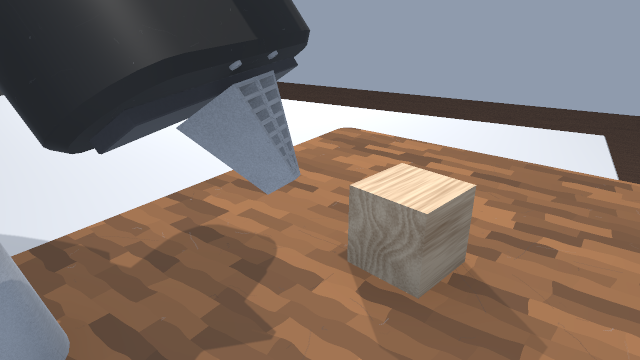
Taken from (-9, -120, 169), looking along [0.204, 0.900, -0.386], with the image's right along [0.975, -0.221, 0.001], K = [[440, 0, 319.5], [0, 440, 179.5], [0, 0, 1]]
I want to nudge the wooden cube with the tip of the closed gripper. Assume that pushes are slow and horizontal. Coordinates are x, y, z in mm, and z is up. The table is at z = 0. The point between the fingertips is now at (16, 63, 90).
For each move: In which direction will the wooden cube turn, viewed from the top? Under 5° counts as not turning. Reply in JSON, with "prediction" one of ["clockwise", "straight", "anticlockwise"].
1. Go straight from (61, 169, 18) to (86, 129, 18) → {"prediction": "anticlockwise"}
